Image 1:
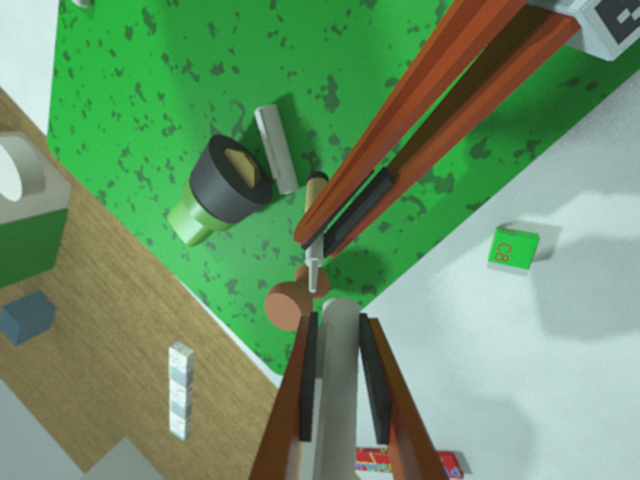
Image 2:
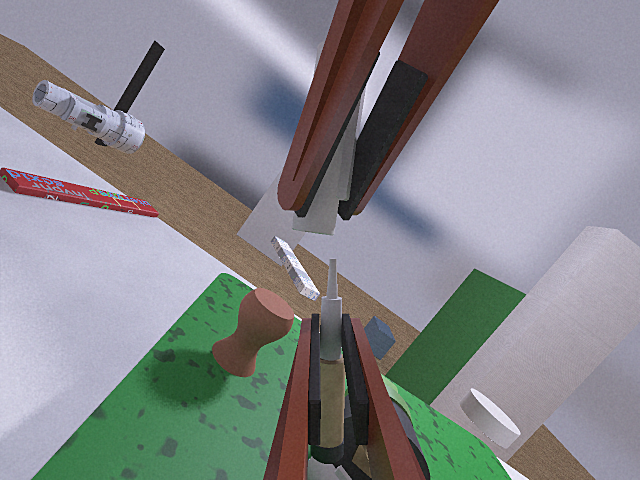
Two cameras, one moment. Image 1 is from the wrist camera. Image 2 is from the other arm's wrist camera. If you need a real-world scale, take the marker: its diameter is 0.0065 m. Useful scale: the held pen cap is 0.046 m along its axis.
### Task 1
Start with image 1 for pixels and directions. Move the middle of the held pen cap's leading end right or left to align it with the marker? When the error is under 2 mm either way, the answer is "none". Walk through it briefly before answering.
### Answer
Leading end at [341, 307], marker at [312, 290]
Gap along the axis ≈ 7.3 mm
Pushed straight on, it lands at [341, 287]
Its miss has a component of 28.5 px right
Scale that way ≈ 3.1 px/mm
Offset = 28.5 / 3.1 = 9.2 mm
Final answer: left

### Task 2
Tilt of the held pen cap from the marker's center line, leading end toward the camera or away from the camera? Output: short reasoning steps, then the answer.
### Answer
If it were straight, the held pen cap would be seen about 62° from end-on
It's seen about 57° from end-on
Its tail end leans 62 - 57 = 5° toward the camera, so its leading end points away from the camera
Final answer: away

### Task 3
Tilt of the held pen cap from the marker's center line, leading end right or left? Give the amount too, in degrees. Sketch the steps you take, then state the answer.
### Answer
Leading end at [341, 307]
30 mm back along its center line: [333, 413]
If it were straight, that would be at [343, 417]
The difference has a component of 10.0 px left
At about 4.11 px/mm, that's 10.0 / 4.11 = 2.4 mm
Its tail end leans asin(2.4 / 30) = 5° that way, so its leading end points right
Final answer: 5 degrees right

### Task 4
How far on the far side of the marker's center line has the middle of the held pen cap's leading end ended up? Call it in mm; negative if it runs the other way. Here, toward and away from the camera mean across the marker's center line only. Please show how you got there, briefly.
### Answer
Image 1: leading end at [341, 307], marker at [312, 290]
Image 2: leading end at [312, 232], marker at [333, 258]
Let g be the gap along the axis, d the offset away from image 1's camera, and s the offset to the right in image 1
s ≈ 9.2 mm
In image 1 it looks 4.7 mm out along the axis: 0.86 g + 0.51 d - 0.03 s = 4.7
In image 2 it looks -5.6 mm across the axis (right is positive): -0.62 d - 0.78 s = -5.6
Solving: g = 7.3 mm, d = -2.5 mm
Final answer: -2.5
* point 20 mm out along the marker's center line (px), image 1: [309, 351]
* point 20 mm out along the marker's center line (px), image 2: [335, 188]
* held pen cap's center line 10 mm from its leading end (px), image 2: [318, 194]
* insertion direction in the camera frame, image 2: [-0.03, 1.00, 0.03]
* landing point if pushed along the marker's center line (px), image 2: [311, 260]
